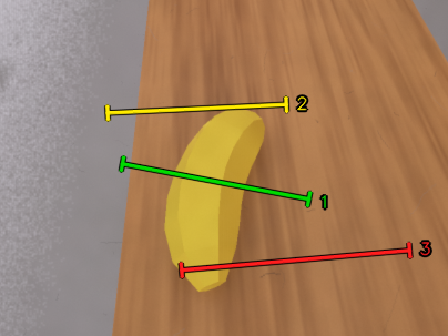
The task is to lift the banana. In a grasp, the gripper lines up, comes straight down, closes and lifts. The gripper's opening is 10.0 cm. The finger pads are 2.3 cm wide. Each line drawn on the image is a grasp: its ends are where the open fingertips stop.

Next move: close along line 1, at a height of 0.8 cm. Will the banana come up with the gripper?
Yes.
